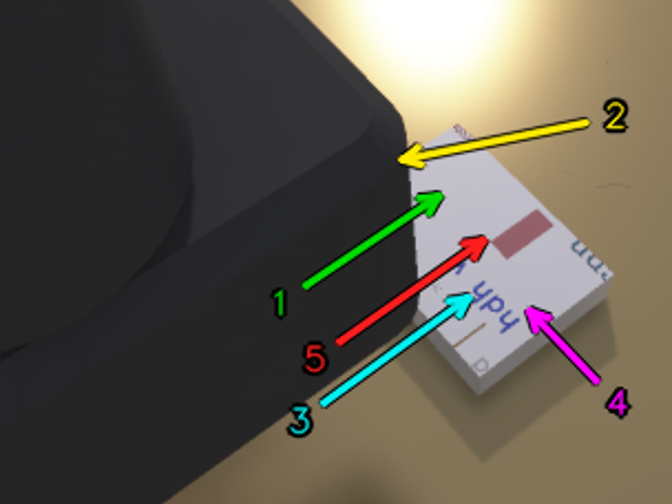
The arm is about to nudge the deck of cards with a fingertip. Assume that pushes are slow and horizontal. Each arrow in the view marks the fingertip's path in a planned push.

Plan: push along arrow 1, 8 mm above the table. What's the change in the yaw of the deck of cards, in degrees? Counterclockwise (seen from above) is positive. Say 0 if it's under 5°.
-42

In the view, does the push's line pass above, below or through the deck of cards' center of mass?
Above it

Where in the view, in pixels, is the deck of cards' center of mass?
(468, 251)

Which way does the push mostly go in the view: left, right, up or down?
right

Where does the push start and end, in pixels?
From (305, 285) to (438, 196)
